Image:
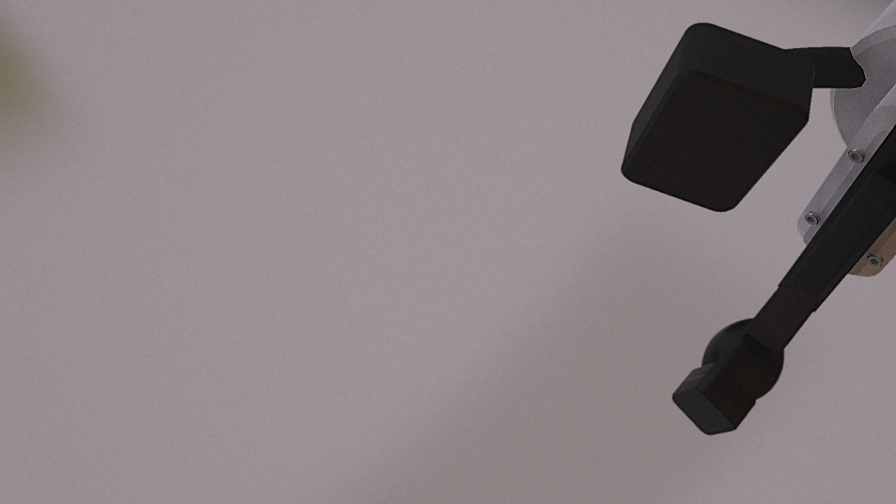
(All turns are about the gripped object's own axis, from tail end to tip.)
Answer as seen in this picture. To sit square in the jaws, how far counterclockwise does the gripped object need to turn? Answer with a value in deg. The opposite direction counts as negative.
19.5
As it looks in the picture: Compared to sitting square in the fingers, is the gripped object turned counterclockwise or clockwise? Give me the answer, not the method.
Clockwise
